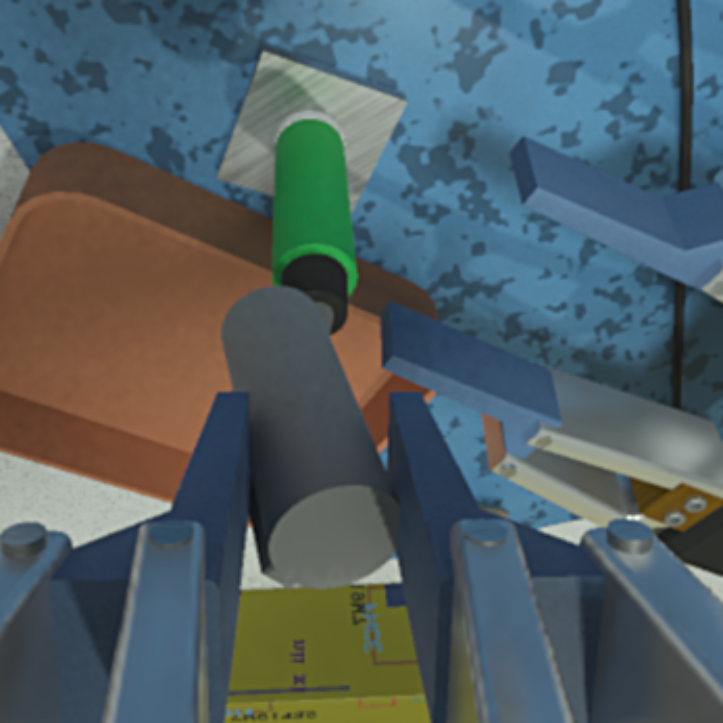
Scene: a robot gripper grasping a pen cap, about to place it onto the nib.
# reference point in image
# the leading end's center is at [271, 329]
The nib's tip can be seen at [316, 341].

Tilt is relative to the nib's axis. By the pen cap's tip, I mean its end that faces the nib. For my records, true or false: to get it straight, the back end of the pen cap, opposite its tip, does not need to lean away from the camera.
False

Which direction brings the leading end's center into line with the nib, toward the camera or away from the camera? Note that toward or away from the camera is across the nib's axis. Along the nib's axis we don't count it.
Away

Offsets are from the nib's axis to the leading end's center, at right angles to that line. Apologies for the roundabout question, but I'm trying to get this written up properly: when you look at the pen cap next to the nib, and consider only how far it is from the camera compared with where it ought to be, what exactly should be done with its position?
Move it farther from the camera

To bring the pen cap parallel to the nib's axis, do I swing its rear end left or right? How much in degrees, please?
Left, 10.9°

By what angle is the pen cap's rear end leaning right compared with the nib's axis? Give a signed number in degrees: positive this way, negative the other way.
+10.9
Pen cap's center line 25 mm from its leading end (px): [296, 408]
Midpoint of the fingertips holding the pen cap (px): [318, 449]
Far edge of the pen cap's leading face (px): [274, 370]
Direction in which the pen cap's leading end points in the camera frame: [-0.22, -0.51, 0.83]
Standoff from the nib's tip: 8.3 mm
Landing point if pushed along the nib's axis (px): [272, 301]
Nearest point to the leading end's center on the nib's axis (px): [317, 369]
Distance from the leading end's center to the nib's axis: 14.4 mm
